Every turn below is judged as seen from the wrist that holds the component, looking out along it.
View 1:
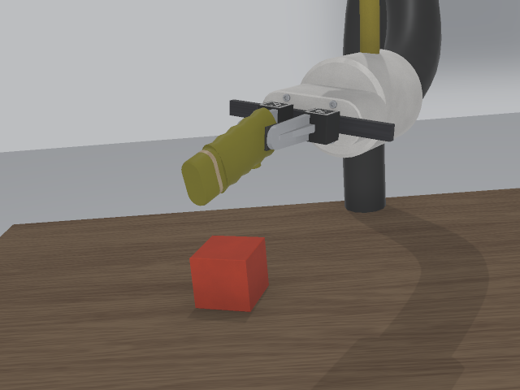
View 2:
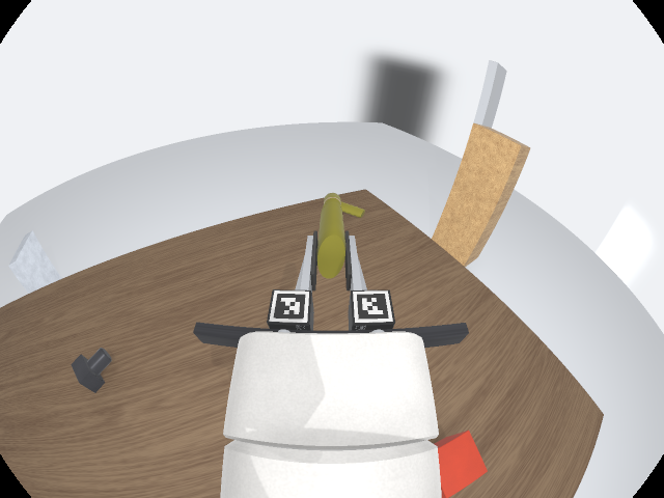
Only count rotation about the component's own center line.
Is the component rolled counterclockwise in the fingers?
No
